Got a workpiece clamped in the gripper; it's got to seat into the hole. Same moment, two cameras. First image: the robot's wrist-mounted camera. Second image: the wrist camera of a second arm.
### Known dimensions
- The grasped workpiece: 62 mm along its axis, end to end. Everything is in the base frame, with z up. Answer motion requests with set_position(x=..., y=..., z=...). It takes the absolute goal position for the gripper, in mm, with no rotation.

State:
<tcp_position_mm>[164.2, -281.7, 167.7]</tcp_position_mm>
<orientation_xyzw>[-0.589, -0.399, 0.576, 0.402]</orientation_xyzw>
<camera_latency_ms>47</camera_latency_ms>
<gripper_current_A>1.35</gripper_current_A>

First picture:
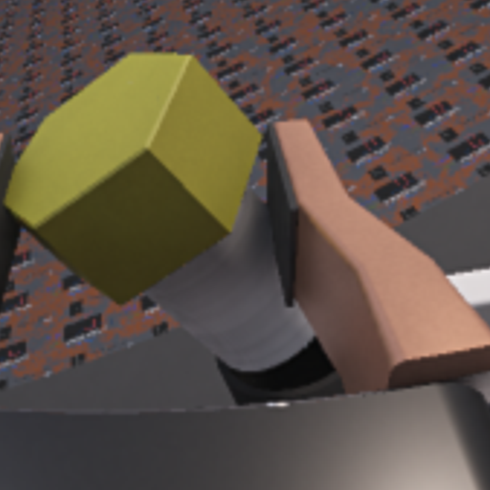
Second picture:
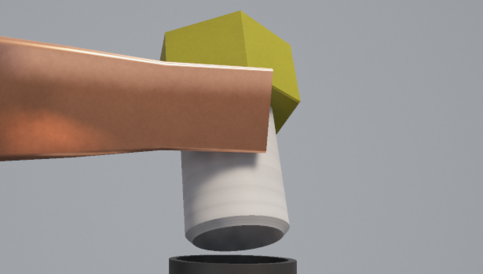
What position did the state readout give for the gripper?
[164.2, -281.7, 167.7]
